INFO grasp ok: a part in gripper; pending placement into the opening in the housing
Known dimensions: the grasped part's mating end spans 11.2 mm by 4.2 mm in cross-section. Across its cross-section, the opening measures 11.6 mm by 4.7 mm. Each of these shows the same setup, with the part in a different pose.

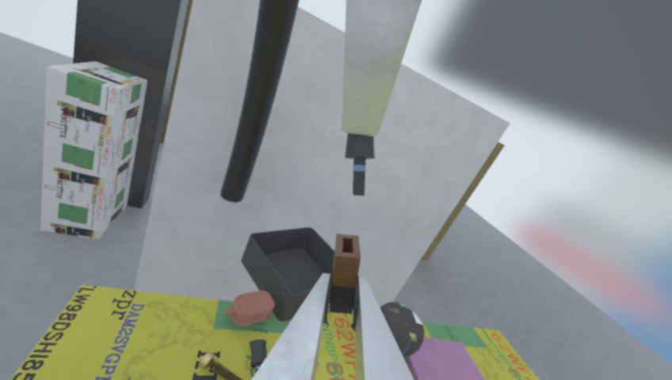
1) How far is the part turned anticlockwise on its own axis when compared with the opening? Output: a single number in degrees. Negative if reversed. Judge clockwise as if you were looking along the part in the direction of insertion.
-1
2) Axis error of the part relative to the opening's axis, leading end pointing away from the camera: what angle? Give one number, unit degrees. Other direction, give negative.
-18
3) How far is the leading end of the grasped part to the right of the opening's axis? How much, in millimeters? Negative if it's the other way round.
1.5
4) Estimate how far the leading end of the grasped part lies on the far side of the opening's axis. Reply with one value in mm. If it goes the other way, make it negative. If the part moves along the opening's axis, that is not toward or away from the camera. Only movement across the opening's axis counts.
-1.9
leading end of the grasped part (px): [358, 194]
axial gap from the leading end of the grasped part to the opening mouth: 25.7 mm

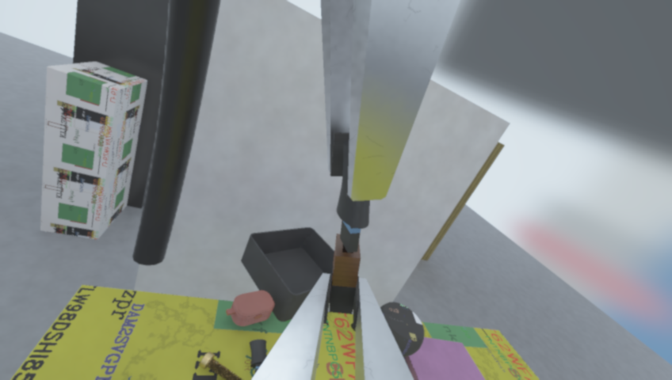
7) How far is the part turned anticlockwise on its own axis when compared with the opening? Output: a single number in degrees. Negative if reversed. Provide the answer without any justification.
18
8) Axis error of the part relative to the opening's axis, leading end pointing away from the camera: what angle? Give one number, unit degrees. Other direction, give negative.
0
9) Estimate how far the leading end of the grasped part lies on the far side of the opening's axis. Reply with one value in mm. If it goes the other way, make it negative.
-3.7
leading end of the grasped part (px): [348, 245]
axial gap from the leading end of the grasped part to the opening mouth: 2.5 mm

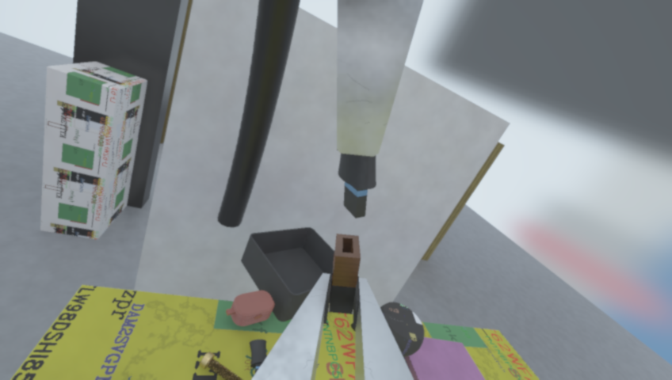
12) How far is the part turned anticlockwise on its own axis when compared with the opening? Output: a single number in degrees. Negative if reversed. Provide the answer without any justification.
25
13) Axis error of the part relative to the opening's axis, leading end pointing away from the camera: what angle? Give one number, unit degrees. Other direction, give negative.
3
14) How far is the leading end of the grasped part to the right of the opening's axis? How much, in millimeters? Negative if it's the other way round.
0.7
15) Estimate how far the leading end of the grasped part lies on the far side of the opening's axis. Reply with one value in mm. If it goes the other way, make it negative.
-4.8
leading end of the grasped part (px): [354, 211]
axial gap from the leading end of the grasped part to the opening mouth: 19.4 mm

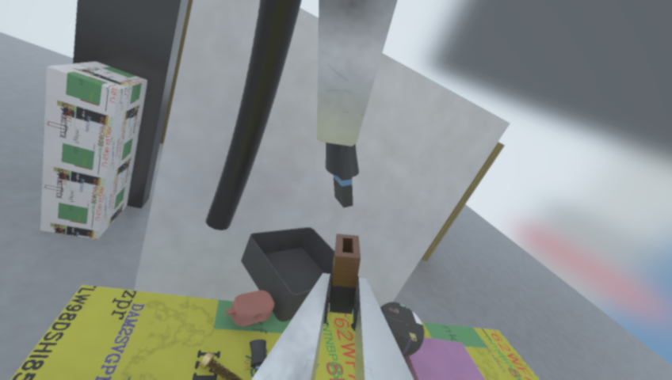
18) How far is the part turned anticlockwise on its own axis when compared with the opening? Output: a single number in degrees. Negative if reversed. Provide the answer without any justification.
20
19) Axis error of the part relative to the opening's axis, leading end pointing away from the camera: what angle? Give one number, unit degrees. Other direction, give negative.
2
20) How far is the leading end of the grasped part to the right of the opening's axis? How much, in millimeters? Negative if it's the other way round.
-4.1
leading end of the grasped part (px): [343, 201]
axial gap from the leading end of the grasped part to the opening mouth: 20.9 mm

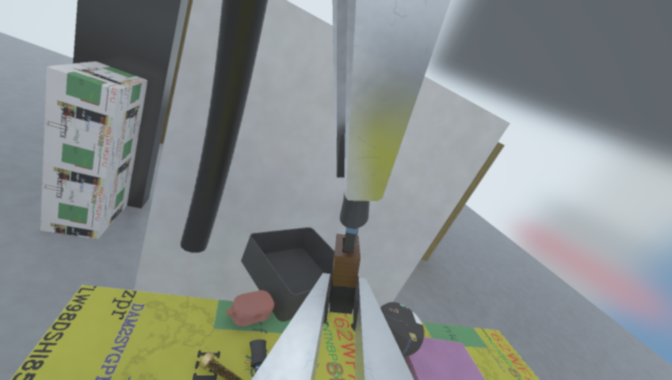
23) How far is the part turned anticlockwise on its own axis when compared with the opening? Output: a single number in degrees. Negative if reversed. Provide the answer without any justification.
-11
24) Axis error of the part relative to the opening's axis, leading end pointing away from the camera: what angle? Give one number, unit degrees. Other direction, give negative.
0
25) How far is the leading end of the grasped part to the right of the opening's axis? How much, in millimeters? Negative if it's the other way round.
1.1
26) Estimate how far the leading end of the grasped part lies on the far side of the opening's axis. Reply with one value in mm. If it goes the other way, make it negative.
-2.2
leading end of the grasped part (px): [350, 245]
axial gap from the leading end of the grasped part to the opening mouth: 1.4 mm

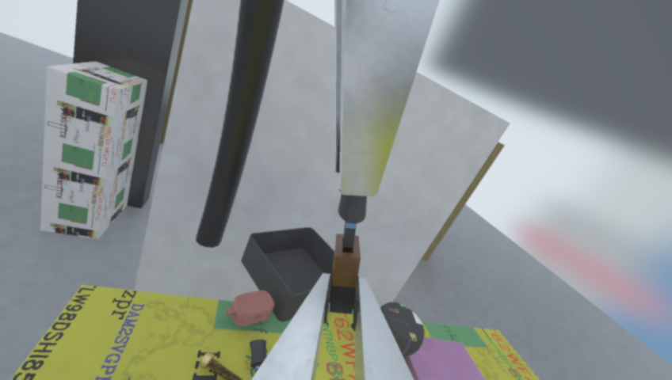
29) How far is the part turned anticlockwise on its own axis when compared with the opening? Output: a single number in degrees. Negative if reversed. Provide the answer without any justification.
0
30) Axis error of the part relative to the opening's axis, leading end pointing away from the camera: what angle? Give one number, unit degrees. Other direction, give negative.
0
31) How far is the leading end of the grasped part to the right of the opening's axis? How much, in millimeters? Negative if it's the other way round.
-0.1
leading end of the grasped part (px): [348, 240]
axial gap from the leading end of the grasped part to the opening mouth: 2.4 mm

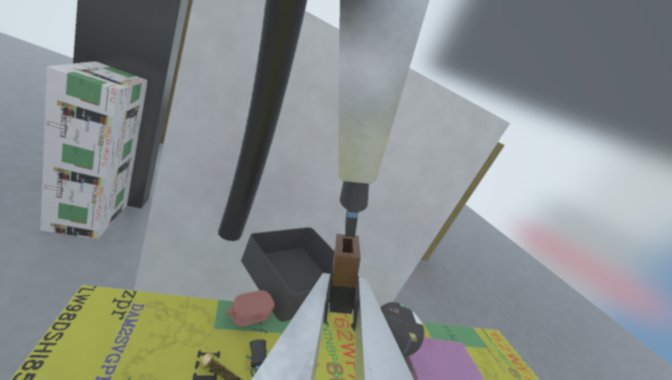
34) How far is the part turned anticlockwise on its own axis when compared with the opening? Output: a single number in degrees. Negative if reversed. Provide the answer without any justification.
0
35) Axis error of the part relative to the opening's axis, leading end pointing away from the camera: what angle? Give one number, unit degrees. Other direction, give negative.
0
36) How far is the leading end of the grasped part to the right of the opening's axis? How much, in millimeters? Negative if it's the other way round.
0.0
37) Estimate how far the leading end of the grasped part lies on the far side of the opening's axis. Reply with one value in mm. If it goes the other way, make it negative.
0.0
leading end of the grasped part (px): [349, 230]
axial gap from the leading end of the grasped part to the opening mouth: 7.5 mm

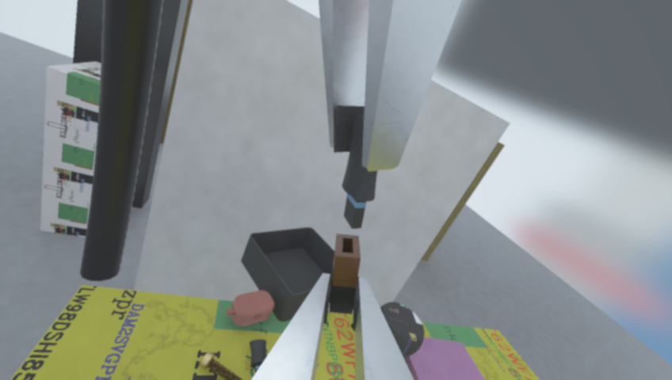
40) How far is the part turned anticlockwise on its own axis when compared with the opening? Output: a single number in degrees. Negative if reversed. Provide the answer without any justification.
17
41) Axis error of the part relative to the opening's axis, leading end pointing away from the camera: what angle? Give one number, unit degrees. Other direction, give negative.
-2
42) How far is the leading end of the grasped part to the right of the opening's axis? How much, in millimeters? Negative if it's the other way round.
0.5
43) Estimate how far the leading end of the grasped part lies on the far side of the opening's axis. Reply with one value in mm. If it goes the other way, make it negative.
-1.8
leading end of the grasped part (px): [352, 222]
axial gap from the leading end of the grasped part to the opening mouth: 12.6 mm
